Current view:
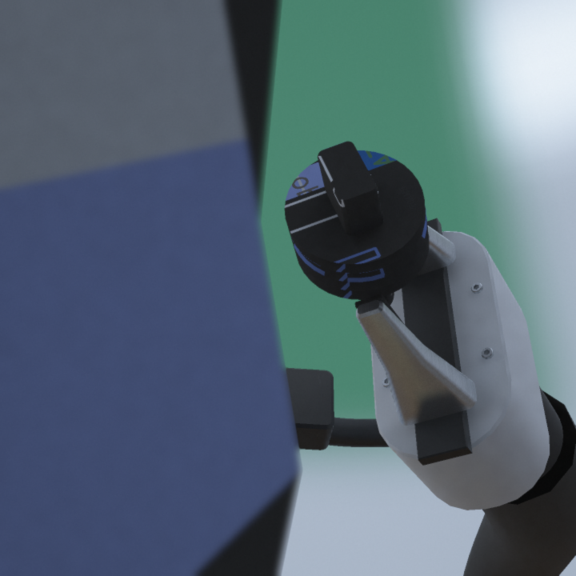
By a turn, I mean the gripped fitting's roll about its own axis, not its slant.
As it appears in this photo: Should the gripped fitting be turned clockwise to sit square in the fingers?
yes
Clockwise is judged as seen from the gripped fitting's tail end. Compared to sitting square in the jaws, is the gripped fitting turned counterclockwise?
no
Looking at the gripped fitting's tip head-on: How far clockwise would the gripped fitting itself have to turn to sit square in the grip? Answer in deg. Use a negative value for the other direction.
17
